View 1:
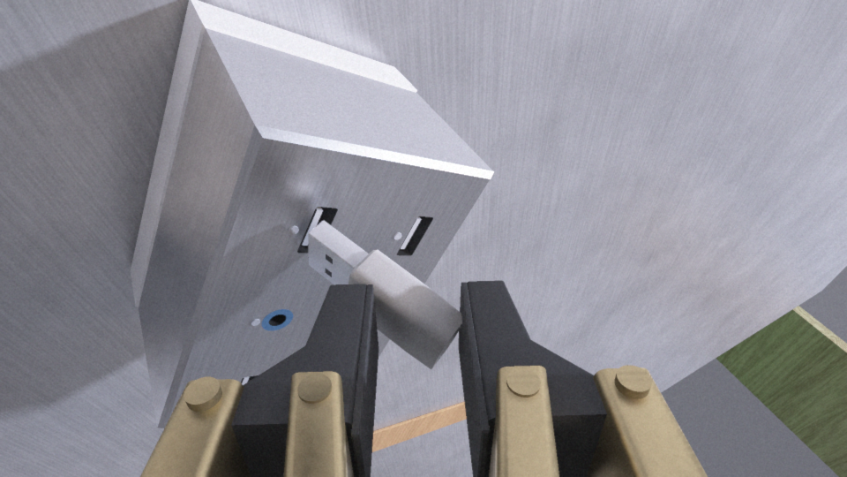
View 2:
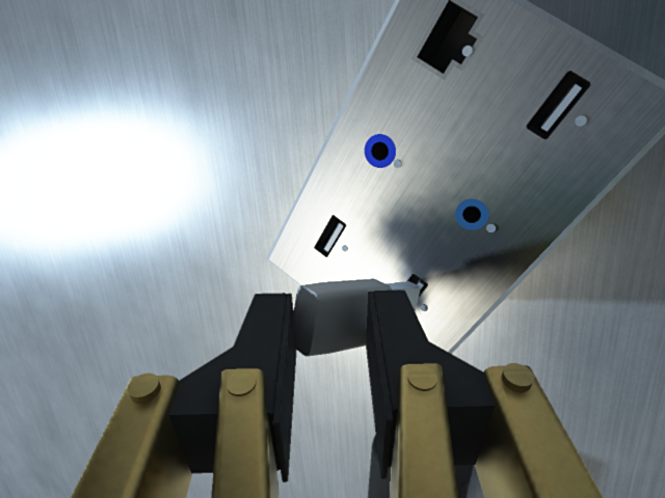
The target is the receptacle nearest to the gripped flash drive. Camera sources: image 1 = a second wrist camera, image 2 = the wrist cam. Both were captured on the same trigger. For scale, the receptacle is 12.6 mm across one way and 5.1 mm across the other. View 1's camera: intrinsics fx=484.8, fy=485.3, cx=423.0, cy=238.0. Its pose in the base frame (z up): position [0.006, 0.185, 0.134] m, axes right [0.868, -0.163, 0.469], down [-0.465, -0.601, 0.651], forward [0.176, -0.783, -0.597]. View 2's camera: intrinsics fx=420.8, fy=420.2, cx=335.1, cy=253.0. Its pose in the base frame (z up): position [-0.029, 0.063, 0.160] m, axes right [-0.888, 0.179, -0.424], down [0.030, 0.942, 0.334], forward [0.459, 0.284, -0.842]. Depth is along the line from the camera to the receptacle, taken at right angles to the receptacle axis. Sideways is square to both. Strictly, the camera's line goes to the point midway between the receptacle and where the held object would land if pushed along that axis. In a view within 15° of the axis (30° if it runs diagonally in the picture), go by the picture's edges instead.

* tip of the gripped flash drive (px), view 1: (315, 242)
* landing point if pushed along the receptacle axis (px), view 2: (413, 299)
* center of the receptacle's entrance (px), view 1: (317, 230)
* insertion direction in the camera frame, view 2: [0.42, -0.33, 0.84]

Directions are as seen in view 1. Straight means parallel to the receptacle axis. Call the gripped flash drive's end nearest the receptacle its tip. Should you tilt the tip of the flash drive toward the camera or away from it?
away

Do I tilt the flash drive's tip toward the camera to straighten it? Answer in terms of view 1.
No.
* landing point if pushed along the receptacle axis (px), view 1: (309, 230)

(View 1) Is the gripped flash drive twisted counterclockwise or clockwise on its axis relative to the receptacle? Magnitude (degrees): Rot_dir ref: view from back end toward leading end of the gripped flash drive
27° counterclockwise

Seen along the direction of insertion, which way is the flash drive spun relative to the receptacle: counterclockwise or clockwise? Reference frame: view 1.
It's spun counterclockwise.

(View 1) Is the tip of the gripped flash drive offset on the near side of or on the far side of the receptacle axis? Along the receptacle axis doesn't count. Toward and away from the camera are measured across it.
near side
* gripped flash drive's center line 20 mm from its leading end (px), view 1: (391, 301)
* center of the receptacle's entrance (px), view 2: (408, 295)
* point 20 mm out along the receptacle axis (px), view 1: (353, 299)

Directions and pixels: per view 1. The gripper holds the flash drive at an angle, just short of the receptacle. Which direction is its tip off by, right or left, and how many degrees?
Left, 23 degrees

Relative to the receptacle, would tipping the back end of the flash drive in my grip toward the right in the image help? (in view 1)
No
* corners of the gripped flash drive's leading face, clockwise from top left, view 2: (408, 280), (421, 286), (411, 330), (399, 323)
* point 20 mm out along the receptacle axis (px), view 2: (383, 331)
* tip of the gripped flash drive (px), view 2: (409, 305)
